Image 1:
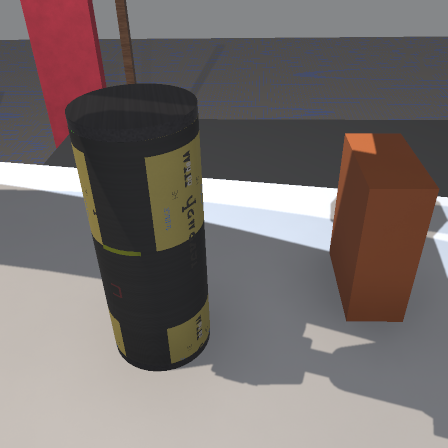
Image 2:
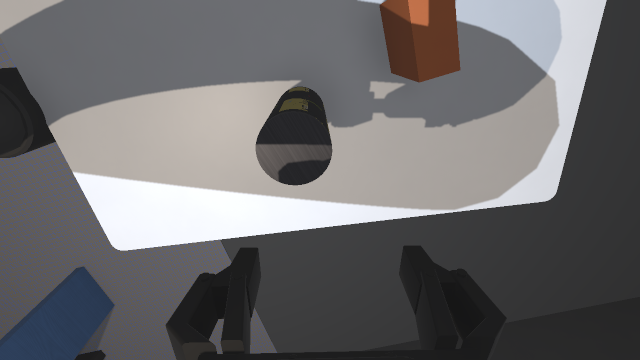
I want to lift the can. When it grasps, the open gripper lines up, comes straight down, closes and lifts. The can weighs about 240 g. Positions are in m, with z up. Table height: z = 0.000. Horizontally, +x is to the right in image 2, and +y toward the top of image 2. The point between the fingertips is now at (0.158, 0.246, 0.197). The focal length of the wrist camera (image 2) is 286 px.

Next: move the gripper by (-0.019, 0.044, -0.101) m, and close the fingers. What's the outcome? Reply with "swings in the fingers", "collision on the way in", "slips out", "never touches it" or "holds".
holds

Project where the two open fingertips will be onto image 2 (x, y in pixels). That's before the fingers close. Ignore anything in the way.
(252, 135) and (349, 135)

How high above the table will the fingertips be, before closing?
0.096 m
